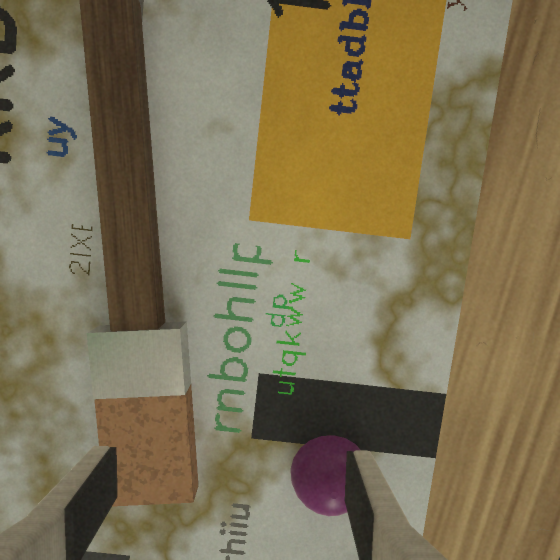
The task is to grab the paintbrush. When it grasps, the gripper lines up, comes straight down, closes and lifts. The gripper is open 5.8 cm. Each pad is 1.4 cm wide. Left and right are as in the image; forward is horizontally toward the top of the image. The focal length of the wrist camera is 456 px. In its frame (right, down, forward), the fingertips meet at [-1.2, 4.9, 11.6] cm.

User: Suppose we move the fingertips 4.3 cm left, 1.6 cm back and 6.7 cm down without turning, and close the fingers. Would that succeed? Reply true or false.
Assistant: true
